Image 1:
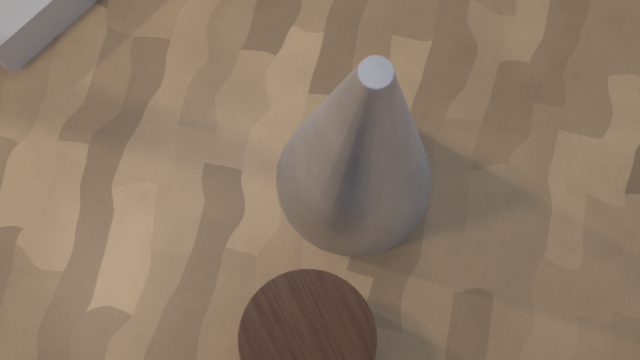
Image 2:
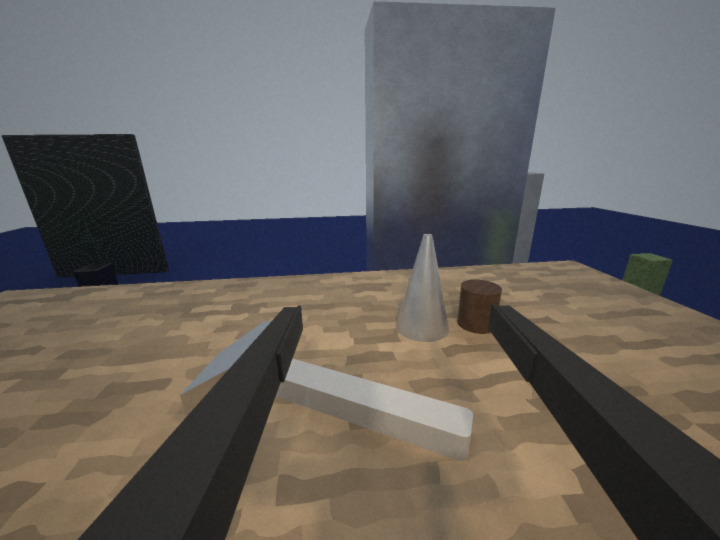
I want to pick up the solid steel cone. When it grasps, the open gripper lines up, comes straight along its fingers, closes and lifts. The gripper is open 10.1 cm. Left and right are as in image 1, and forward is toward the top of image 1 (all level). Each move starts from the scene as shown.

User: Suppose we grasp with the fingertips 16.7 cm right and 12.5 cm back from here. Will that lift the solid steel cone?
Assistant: No

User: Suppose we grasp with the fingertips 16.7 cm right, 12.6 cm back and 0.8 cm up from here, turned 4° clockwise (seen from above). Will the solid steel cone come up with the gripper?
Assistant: No
